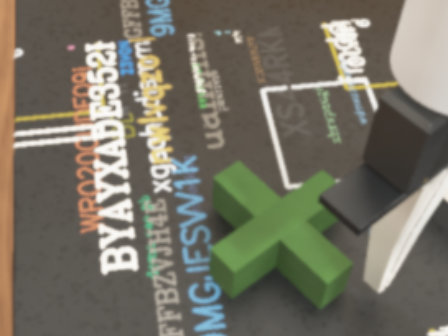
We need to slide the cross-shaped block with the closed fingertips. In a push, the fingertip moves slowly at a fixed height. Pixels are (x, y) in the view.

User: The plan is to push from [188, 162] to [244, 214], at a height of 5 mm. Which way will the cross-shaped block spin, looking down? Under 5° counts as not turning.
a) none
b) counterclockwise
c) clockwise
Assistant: a
